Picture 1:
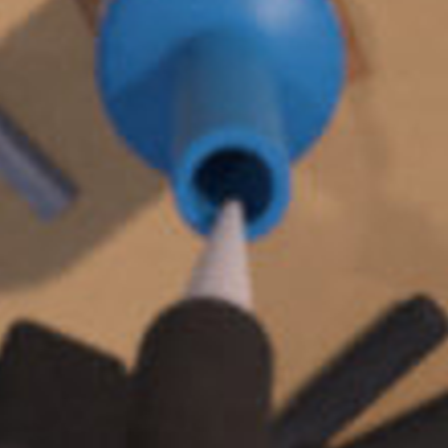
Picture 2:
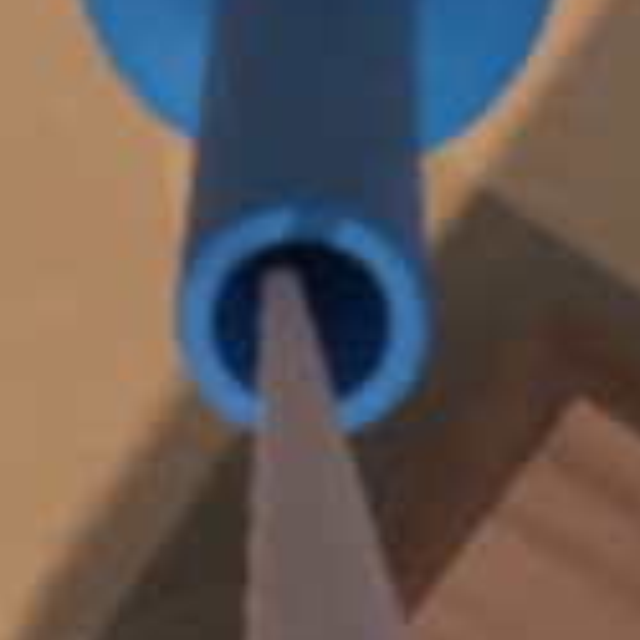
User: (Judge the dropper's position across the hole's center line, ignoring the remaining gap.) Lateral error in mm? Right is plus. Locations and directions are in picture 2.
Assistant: -1 mm
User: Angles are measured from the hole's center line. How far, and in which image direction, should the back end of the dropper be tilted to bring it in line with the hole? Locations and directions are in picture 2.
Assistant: 4° to the left
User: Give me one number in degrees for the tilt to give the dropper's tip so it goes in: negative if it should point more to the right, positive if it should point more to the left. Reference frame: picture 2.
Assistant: -4°
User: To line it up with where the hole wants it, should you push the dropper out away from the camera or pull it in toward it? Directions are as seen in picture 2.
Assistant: Push out
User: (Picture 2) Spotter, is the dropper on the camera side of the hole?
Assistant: Yes
